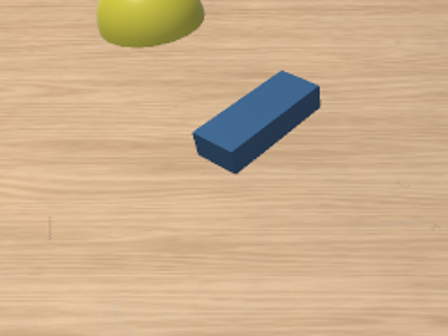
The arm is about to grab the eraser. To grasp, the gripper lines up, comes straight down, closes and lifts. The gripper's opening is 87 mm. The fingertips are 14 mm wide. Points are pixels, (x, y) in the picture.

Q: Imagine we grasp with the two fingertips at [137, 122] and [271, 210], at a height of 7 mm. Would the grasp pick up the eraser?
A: No
